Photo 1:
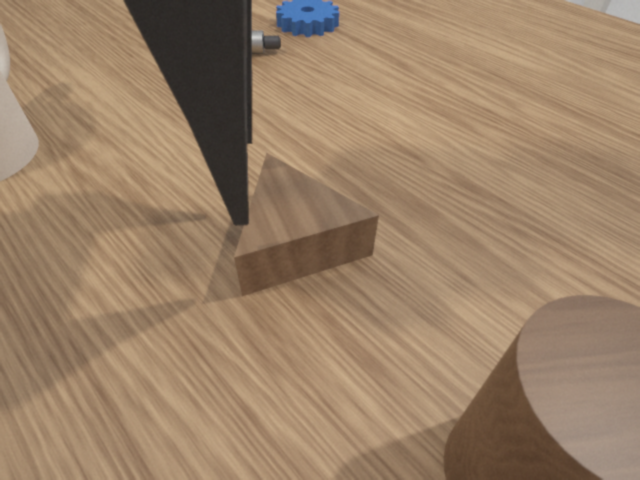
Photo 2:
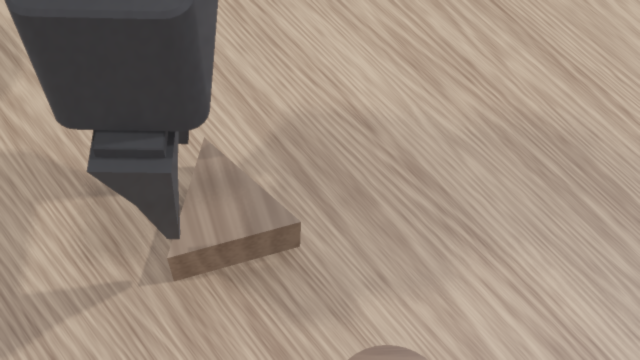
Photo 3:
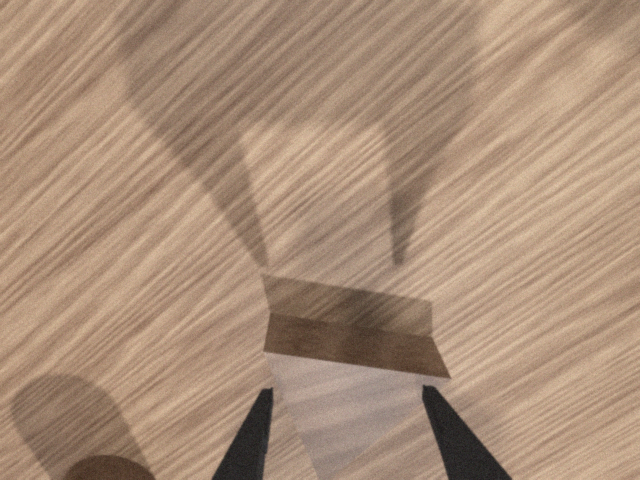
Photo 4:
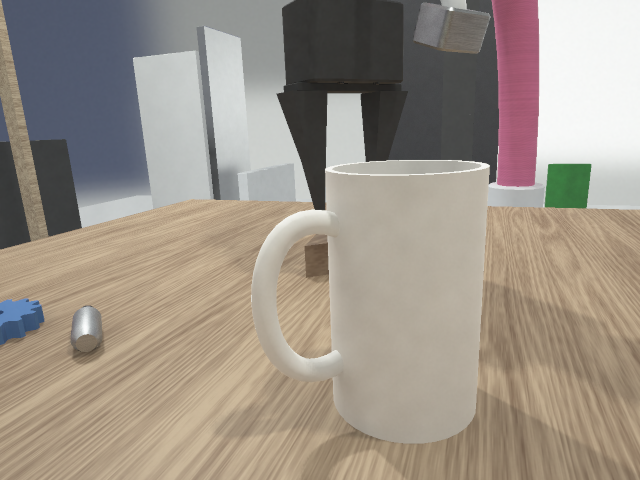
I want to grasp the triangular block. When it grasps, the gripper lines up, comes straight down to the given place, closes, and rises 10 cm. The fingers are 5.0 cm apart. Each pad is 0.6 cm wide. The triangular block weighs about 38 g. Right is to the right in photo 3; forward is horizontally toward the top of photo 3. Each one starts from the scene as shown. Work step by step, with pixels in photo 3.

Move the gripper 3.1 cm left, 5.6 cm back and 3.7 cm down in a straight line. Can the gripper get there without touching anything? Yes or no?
Path of the gripper's tip: (347, 392) to (270, 442)
Height above the table: 4.6 cm to 1.0 cm
After 3.5 cm, a finger hits the triangular block at (369, 424).
Answer: No

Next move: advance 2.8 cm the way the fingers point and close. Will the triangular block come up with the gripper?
Open fingertips: (279, 347) and (405, 345)
Their height above the table: 1.8 cm
Way in: a finger hits the triangular block at (275, 356).
Answer: No
